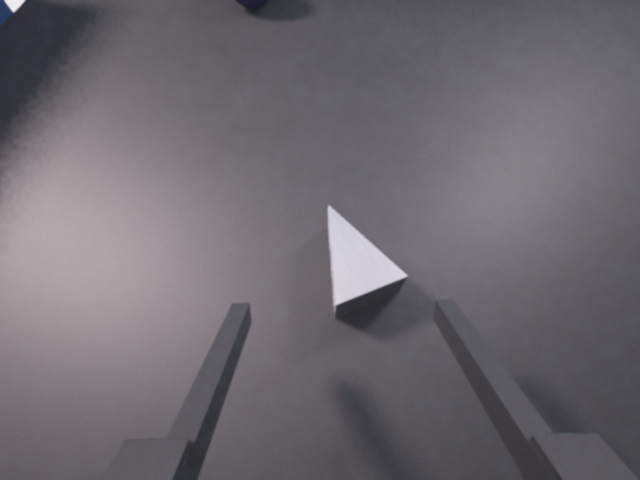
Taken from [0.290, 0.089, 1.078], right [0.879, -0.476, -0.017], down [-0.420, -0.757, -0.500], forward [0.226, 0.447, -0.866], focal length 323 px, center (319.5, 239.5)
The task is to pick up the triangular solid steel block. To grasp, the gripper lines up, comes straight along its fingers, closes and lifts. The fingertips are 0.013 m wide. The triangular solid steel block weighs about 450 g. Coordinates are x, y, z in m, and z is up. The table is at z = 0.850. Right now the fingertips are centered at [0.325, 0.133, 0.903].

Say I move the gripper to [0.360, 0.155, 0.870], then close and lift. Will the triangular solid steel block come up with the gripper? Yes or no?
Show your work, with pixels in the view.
Open fingertips: [296, 274] and [441, 272]
Their height above the table: 0.020 m
Way in: clear.
The fingers overlap it by 0.023 m from their tips.
Width at the pads: 0.048 m
Once gripped, the pads press on it head-on.
Weight: about 450 g
Center of mass: [354, 268]
The pads can hold that.
Answer: Yes

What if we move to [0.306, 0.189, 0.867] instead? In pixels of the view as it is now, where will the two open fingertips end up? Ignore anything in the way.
[207, 273] and [348, 270]

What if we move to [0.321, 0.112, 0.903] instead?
[260, 348] and [453, 345]
